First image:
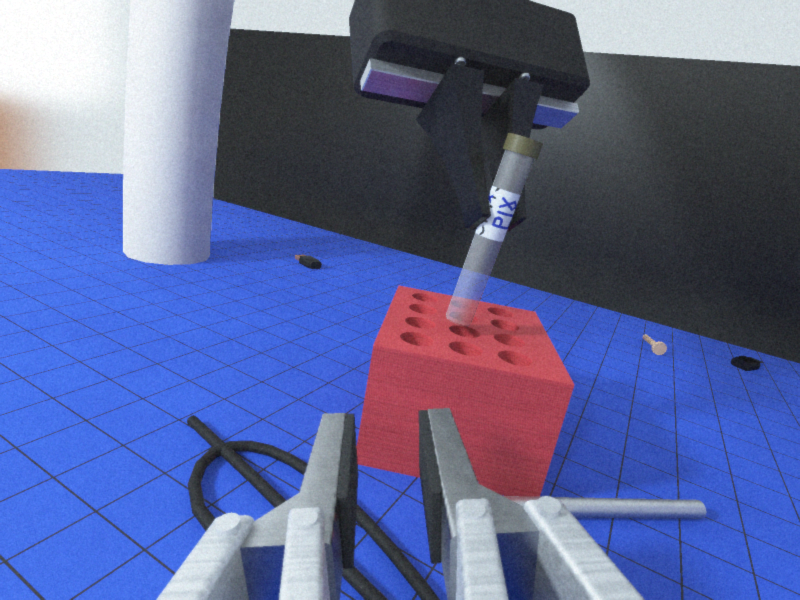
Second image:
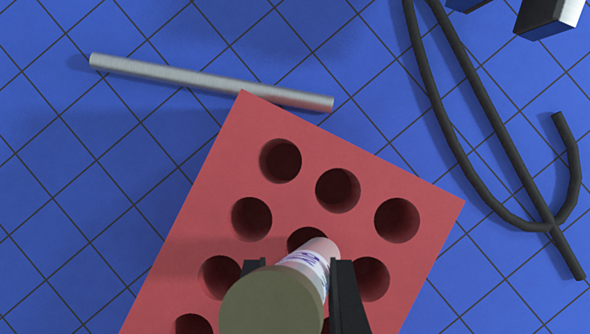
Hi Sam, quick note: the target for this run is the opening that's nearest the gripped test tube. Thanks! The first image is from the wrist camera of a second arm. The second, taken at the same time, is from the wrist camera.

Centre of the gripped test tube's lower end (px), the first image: [457, 320]
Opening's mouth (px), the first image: [464, 331]
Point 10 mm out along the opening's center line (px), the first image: [469, 311]
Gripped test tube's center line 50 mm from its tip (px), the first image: [495, 220]
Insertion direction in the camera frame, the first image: [-0.17, 0.94, 0.30]
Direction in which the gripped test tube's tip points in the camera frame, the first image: [-0.29, 0.90, 0.32]
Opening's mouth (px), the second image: [308, 249]
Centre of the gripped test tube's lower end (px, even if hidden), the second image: [320, 256]
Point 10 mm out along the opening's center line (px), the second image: [308, 255]
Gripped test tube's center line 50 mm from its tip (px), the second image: [300, 282]
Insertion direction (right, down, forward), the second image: [0.03, -0.01, 1.00]
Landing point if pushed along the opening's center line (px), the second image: [320, 254]
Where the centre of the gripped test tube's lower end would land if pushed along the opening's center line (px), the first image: [455, 329]

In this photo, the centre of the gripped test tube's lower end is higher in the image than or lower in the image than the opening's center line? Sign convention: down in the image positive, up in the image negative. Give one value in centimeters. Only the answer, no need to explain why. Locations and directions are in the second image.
0.15

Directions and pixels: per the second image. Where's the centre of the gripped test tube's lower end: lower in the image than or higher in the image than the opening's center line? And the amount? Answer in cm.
Lower, 0.15 cm

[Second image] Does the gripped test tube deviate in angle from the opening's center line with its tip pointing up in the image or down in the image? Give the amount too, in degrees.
Down, 4.2 degrees

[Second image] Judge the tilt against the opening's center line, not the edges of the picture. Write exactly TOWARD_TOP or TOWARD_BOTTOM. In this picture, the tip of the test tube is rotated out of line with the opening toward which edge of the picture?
TOWARD_BOTTOM

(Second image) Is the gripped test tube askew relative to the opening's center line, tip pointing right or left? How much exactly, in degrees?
Right, 6.3 degrees

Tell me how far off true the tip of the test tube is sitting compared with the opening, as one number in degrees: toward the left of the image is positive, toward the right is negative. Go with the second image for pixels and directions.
-6.3°

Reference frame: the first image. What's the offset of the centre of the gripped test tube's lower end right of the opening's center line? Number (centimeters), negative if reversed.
-0.42

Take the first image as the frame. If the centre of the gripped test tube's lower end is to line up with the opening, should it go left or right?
Right
